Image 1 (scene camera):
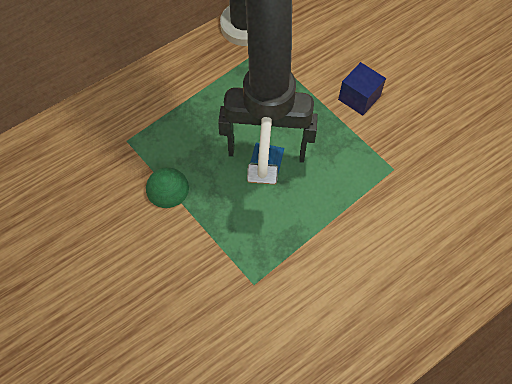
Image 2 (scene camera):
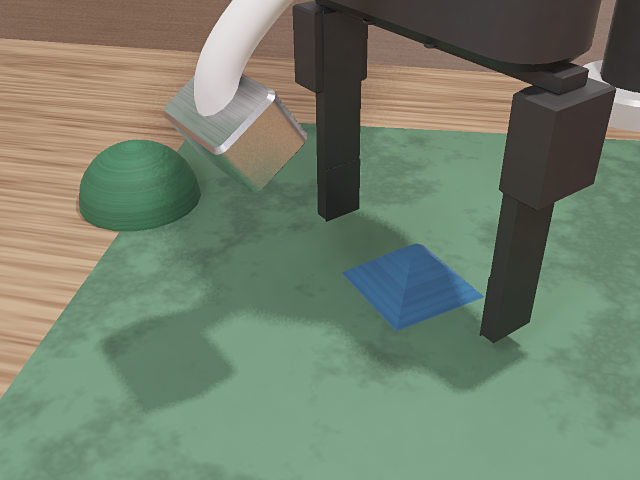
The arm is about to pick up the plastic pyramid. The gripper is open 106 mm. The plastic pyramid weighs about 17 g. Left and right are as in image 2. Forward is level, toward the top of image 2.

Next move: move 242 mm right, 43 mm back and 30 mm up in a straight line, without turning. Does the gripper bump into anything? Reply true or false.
true
